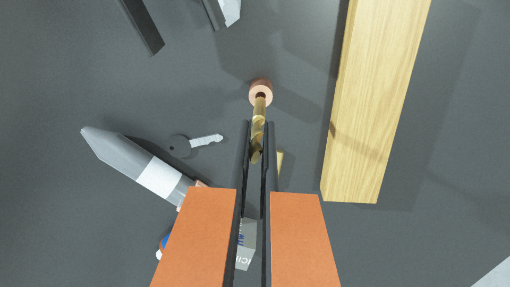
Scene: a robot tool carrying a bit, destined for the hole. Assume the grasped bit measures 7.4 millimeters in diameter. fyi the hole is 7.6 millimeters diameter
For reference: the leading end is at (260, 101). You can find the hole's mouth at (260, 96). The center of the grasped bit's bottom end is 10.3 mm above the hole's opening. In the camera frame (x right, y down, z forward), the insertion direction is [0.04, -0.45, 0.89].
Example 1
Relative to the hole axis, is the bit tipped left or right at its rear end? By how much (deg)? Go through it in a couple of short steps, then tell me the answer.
Leading end at (260, 101)
50 mm back along its center line: (257, 132)
If it were straight, that would be at (258, 132)
The difference has a component of 0.7 px left
At about 1.89 px/mm, that's 0.7 / 1.89 = 0.4 mm
Its rear end leans asin(0.4 / 50) = 0° that way
Final answer: 0 degrees
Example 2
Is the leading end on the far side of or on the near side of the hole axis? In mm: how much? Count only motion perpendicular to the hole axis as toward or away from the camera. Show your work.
Leading end at (260, 101), hole at (260, 96)
Gap along the axis ≈ 10.3 mm
Pushed straight in, it lands at (260, 96)
Its miss has a component of 0.1 px to the near side
Scale that way ≈ 1.36 px/mm
Offset = 0.1 / 1.36 = 0.1 mm
Final answer: Near side, 0.1 mm
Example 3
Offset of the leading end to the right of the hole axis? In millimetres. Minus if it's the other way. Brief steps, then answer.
Leading end at (260, 101), hole at (260, 96)
Gap along the axis ≈ 10.3 mm
Pushed straight in, it lands at (260, 96)
Its miss has a component of 0.0 px left
Scale that way ≈ 1.41 px/mm
Offset = 0.0 / 1.41 = 0.0 mm
Final answer: 0.0
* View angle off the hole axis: 18 degrees
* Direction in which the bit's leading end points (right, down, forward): [0.04, -0.45, 0.89]
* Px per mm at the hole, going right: 1.4
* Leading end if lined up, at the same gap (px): (260, 101)
